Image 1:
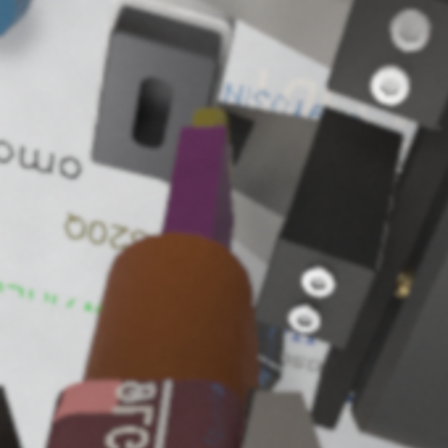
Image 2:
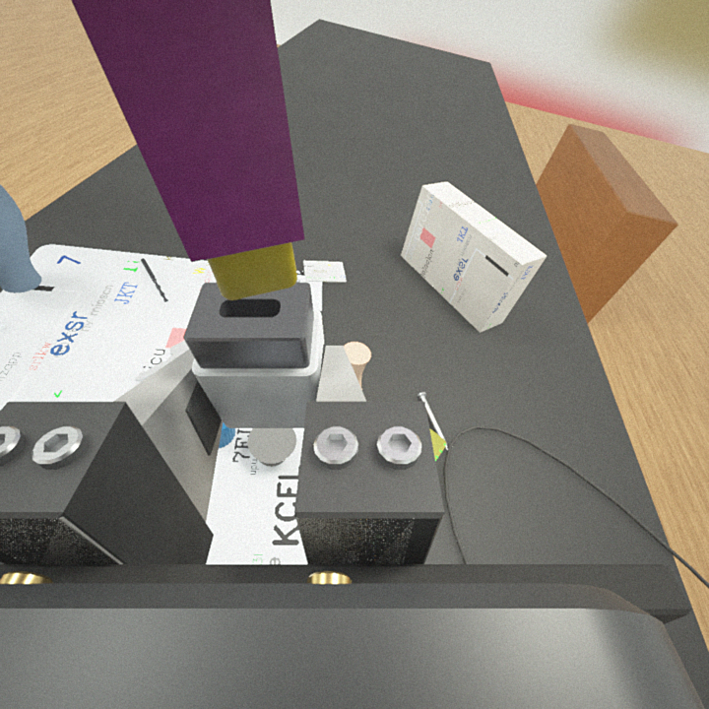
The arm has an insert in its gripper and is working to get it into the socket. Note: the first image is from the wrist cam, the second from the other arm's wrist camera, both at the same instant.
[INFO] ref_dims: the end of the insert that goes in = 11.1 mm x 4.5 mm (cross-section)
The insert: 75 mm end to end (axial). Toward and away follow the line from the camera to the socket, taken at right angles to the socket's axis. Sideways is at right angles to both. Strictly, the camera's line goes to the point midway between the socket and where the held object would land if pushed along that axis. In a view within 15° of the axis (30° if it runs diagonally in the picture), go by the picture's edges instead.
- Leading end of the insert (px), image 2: [259, 284]
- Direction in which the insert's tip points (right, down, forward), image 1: [-0.02, -0.70, 0.71]

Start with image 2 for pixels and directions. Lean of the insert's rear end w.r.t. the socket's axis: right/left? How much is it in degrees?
Left, 1°

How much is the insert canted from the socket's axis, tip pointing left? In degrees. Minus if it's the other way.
-1
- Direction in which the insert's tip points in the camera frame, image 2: [0.01, 0.60, 0.80]
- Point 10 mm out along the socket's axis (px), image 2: [237, 266]

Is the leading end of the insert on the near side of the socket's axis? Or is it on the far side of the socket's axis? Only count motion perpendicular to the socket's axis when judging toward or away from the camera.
Near side

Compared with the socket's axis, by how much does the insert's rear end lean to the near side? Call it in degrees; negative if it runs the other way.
0

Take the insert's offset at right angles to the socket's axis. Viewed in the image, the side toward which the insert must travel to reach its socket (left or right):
Left

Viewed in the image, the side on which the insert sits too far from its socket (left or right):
Right
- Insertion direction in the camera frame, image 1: [-0.01, -0.69, 0.72]
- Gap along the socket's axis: 14 mm

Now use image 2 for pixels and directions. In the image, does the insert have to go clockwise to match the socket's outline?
Yes.
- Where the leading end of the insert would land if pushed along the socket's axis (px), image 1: [221, 93]
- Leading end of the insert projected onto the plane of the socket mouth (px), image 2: [276, 344]
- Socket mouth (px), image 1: [152, 113]
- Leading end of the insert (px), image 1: [213, 143]
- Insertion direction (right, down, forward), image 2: [0.00, 0.61, 0.80]
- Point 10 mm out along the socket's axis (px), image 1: [143, 148]
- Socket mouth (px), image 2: [250, 308]
